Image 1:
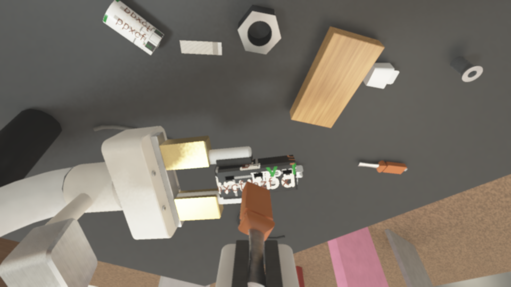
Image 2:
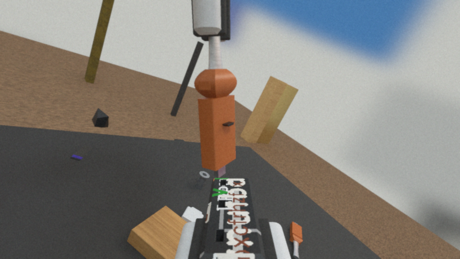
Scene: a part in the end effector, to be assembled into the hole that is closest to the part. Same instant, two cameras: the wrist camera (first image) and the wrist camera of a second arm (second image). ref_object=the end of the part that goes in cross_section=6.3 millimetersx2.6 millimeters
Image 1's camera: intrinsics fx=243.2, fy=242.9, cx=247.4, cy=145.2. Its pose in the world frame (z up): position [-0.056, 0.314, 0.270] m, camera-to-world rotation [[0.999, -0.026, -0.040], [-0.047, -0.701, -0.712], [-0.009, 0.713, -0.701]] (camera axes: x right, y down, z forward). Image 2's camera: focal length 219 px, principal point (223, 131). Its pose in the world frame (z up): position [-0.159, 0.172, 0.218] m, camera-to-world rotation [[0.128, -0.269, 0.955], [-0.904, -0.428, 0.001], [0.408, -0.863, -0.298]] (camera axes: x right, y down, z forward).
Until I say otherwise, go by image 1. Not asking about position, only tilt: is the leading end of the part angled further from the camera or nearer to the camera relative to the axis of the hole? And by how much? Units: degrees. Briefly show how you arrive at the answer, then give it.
If it were straight, the part would be seen about 29° from end-on
It's seen about 29° from end-on
Its back end leans 29 - 29 = 0°
Answer: 0°
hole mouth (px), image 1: (258, 175)
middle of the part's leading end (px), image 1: (255, 185)
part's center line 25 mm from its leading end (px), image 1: (256, 204)
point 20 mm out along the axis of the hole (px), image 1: (258, 187)
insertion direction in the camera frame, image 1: [0.03, -0.34, 0.94]
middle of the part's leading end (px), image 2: (220, 175)
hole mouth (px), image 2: (221, 203)
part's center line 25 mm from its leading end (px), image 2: (218, 128)
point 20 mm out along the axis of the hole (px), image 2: (220, 170)
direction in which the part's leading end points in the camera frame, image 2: [0.03, 0.96, 0.26]
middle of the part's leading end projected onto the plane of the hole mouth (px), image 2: (220, 205)
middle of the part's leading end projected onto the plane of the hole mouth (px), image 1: (255, 174)
